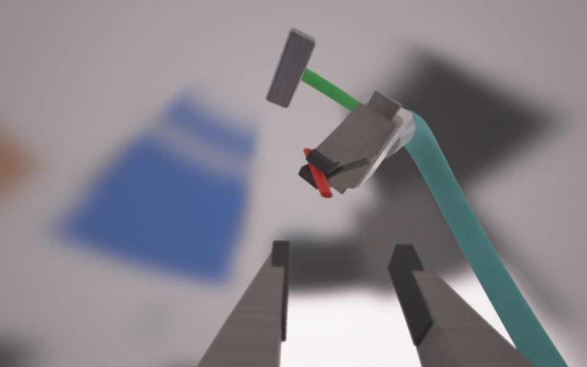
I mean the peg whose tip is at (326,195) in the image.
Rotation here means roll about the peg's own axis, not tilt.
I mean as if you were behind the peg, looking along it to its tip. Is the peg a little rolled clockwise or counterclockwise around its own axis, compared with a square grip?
Counterclockwise
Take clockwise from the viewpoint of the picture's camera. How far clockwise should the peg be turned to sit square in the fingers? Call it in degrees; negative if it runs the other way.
-10
